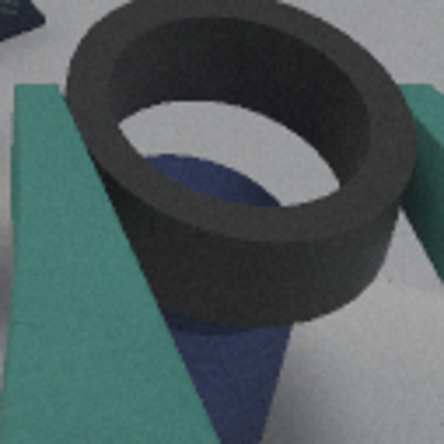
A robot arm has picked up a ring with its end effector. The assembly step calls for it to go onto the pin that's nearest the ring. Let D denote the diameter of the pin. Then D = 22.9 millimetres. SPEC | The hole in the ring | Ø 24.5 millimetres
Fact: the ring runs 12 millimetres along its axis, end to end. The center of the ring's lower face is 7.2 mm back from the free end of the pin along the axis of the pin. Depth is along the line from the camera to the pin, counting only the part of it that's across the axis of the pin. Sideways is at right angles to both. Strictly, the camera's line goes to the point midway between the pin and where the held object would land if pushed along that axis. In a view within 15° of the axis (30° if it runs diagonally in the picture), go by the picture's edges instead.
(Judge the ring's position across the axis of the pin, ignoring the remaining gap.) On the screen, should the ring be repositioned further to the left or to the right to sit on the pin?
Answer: It should be repositioned further to the left.
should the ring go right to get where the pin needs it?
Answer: no
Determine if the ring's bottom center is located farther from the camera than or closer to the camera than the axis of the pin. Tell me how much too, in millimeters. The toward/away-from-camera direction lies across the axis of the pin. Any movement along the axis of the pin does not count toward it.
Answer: farther, 1 mm
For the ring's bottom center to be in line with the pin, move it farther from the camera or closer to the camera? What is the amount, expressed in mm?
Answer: closer, 1 mm
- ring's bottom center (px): x=219, y=191
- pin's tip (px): x=190, y=240
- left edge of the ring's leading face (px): x=57, y=145
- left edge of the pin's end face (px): x=78, y=207
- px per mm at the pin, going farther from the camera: 7.5
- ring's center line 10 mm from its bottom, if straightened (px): x=235, y=121
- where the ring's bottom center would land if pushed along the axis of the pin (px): x=208, y=240
